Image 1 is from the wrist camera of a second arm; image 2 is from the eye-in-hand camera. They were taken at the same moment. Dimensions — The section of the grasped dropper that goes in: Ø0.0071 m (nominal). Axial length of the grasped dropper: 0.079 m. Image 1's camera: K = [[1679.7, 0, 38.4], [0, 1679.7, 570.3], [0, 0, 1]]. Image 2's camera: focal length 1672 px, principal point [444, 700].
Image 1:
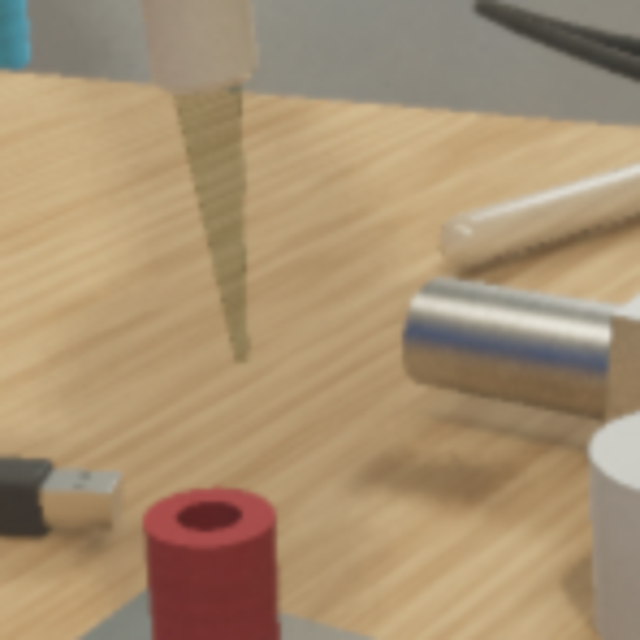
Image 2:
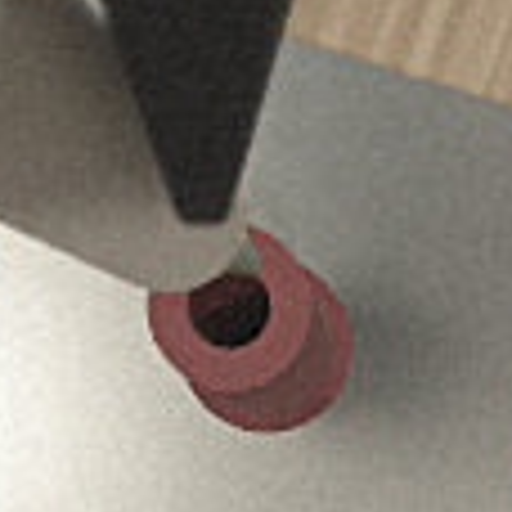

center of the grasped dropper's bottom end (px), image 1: [241, 361]
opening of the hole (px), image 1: [208, 516]
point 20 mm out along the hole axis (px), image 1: [199, 353]
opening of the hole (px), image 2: [228, 306]
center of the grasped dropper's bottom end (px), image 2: [255, 268]
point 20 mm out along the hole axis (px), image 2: [196, 272]
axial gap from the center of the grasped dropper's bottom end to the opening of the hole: 19.0 mm
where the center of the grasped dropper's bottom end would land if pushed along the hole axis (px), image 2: [278, 301]
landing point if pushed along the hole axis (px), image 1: [248, 517]

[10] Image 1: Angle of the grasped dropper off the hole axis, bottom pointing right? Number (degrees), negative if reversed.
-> 4

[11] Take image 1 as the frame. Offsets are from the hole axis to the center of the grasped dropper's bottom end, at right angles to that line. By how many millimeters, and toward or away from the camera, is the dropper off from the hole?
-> 0.9 mm toward the camera.

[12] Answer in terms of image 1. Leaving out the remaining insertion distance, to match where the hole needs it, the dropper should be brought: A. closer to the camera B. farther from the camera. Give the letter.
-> B

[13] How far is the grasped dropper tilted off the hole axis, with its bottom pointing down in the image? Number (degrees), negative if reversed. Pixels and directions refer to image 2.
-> -2

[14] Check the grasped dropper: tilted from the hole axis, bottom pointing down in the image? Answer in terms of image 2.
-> no

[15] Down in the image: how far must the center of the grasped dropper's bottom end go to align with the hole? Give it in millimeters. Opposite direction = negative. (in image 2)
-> 0.5
